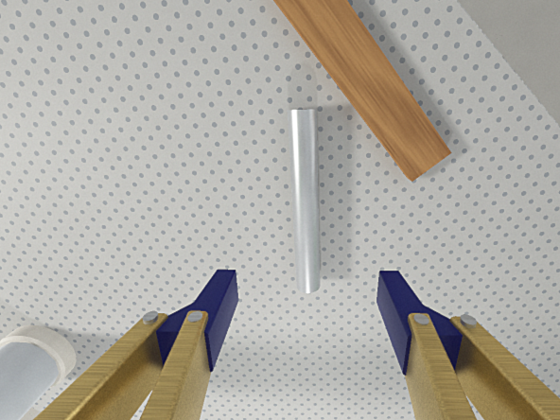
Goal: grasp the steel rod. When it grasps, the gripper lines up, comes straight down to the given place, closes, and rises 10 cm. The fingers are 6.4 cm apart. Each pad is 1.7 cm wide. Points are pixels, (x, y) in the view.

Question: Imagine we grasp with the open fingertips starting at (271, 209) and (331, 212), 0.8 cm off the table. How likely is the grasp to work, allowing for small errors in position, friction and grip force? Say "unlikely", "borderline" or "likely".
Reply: likely
